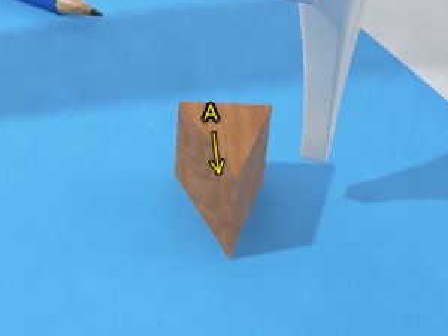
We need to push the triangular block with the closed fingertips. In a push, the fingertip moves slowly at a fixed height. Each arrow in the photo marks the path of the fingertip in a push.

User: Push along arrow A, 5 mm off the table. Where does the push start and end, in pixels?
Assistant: From (213, 133) to (218, 173)

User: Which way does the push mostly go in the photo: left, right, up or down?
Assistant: down

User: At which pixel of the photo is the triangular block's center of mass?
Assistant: (225, 164)

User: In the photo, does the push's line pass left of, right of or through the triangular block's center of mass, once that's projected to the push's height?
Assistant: Through it

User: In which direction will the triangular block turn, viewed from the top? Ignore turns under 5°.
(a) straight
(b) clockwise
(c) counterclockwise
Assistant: a
